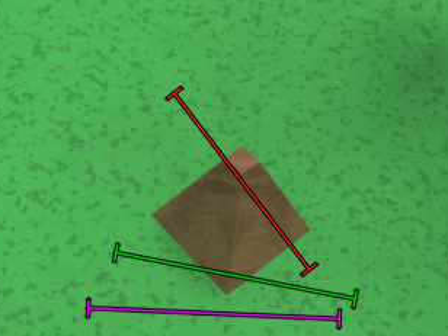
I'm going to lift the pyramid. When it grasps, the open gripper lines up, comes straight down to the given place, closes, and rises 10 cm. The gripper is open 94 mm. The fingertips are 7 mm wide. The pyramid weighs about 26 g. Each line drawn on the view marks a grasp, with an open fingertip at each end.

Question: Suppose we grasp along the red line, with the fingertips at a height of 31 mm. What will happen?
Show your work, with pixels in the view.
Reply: Open fingertips: [174, 93] and [309, 269]
Way in: clear.
The fingers overlap it by 15 mm from their tips.
Width at the pads: 22 mm
Once gripped, the pads press on it about 25° from head-on.
Weight: about 26 g
Center of mass: [233, 204], 1 mm horizontally from the middle of where it's gripped
The pads can hold that.
Answer: It's held firmly, and lifts cleanly.
